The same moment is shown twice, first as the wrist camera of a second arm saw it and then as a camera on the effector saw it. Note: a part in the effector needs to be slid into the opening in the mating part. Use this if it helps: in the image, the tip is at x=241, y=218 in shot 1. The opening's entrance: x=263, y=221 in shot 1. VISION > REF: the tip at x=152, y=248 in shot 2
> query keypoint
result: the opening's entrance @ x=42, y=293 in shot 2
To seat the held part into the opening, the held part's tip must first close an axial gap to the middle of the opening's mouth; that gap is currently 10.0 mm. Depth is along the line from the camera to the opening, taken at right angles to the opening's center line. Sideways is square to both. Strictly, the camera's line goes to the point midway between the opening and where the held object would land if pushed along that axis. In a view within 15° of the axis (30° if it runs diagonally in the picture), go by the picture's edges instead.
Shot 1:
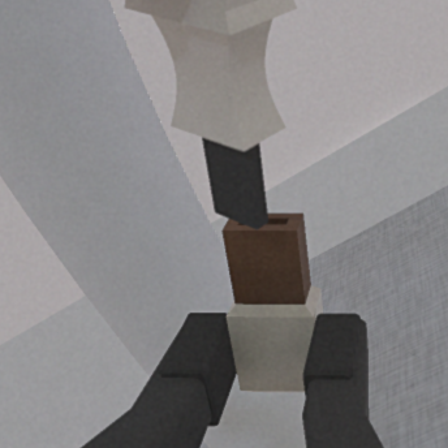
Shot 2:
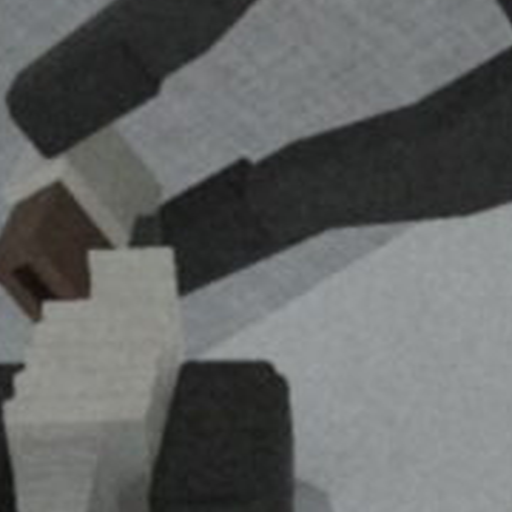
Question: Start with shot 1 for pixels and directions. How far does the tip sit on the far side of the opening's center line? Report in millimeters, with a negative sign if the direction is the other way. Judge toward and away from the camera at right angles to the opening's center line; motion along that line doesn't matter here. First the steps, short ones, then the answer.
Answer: Shot 1: tip at x=241, y=218, opening at x=263, y=221
Shot 2: tip at x=152, y=248, opening at x=42, y=293
Let g be the gap along the axis, d the offset away from shot 1's camera, and s the offset to the right in shot 1
s ≈ -3.3 mm
In shot 1 it looks 0.8 mm out along the axis: 0.91 g + 0.42 d + 0.01 s = 0.8
In shot 2 it looks -8.9 mm out along the axis: 0.58 g + 0.79 d - 0.23 s = -8.9
Solving: g = 9.9 mm, d = -19.5 mm
So: -19.5
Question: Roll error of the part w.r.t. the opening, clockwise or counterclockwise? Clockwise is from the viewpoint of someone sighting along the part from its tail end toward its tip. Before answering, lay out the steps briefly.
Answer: Across its tip, its midline runs from x=236, y=221 to x=246, y=214
Matched to the opening, that would run from x=239, y=222 to x=243, y=214
So it's rolled about 30° clockwise
So: Clockwise
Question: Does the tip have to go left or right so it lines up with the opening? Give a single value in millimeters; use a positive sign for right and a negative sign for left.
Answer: 3.3
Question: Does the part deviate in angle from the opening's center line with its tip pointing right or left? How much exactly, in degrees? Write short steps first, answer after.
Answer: Tip at x=241, y=218
20 mm back along its center line: x=221, y=80
If it were straight, that would be at x=218, y=74
The difference has a component of 2.4 px right
At about 8.1 px/mm, that's 2.4 / 8.1 = 0.3 mm
Its tail end leans asin(0.3 / 20) = 1° that way, so its tip points left
So: Left, 1°
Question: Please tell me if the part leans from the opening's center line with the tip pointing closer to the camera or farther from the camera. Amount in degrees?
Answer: Farther, 7°
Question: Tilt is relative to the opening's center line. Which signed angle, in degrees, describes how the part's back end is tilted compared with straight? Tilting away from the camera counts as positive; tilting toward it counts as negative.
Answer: -7°
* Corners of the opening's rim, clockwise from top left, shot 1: x=241, y=218, x=289, y=218, x=286, y=224, x=237, y=225
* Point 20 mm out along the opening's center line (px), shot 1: x=247, y=106
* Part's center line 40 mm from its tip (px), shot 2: x=101, y=448
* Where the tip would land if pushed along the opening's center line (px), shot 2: x=167, y=203
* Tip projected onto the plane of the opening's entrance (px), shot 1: x=251, y=278
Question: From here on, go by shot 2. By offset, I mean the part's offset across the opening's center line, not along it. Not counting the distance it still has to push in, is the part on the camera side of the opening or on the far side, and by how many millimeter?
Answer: On the camera side, 17.6 mm.
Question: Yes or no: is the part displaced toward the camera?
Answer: Yes
